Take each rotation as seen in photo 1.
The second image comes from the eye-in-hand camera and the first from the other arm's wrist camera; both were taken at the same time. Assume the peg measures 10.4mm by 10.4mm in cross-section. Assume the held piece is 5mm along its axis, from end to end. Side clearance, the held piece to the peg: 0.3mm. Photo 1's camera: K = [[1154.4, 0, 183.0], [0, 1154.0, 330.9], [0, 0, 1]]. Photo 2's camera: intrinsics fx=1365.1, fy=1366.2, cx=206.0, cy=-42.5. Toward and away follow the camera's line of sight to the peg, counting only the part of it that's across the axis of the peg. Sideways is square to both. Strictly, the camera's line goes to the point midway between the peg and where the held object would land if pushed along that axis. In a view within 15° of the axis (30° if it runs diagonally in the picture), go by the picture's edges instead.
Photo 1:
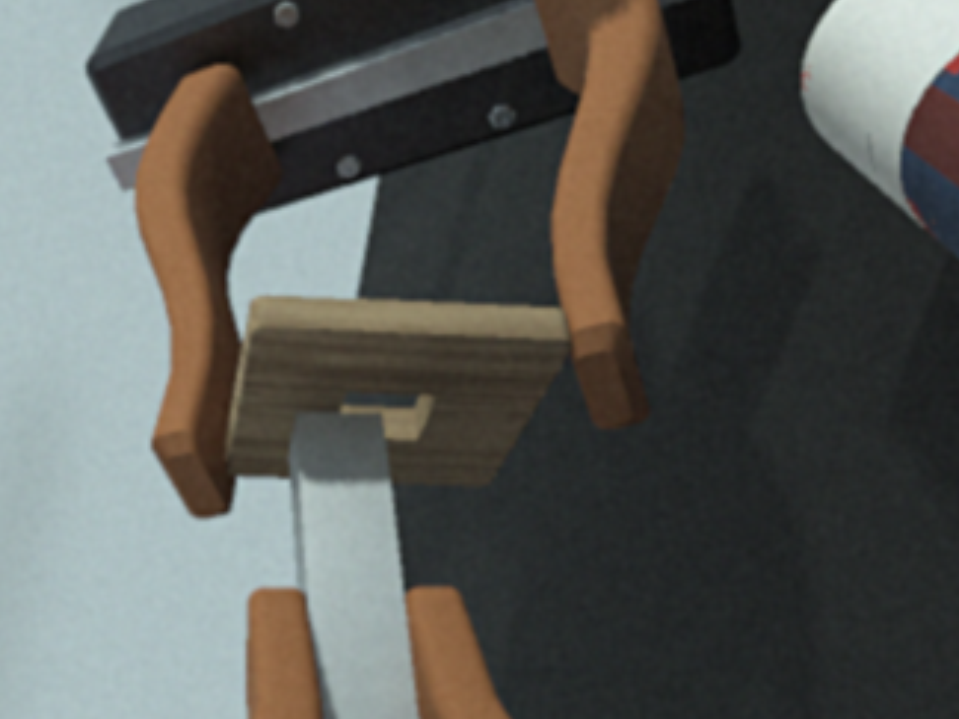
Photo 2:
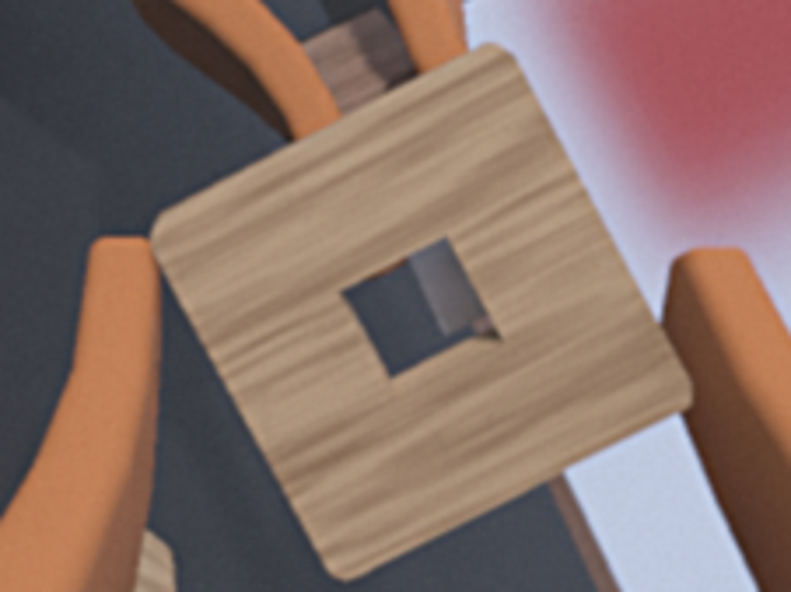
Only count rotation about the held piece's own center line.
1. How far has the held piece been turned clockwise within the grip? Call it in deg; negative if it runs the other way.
29
